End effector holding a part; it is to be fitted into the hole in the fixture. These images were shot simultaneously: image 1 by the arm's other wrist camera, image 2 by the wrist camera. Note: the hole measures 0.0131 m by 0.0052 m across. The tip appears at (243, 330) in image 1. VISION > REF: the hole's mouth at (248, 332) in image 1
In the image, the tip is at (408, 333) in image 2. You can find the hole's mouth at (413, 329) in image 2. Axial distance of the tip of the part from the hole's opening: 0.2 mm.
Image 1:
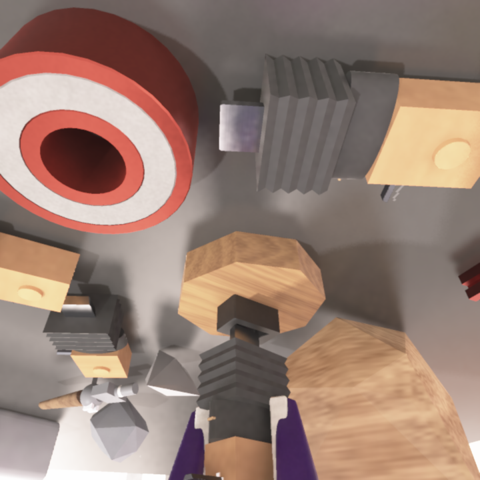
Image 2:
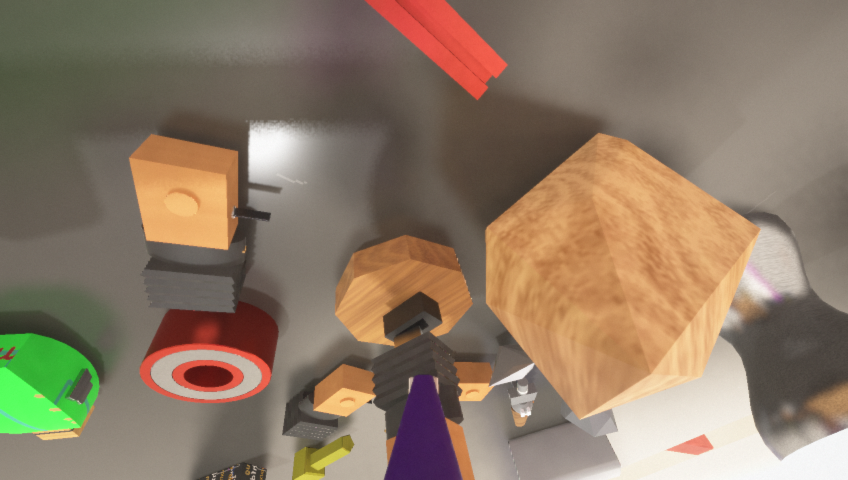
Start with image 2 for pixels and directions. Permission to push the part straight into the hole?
Not yet. Roll the part 9° counterclockwise, as seen from its tail end. Move the part 1.8 mm right and 1.3 mm to the near side. Then slide it straight in.
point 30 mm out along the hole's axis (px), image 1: (250, 428)
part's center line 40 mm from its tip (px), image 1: (246, 469)
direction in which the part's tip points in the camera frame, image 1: [-0.02, -0.76, 0.64]
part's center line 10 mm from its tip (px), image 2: (412, 358)
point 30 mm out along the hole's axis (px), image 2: (427, 415)
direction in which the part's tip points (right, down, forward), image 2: [-0.16, -0.65, 0.74]
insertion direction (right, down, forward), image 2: [-0.16, -0.66, 0.74]
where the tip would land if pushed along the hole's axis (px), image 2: (408, 332)
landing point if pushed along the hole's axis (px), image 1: (243, 330)
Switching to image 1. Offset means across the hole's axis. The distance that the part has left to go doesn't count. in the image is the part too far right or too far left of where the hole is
too far left
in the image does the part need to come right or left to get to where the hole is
right
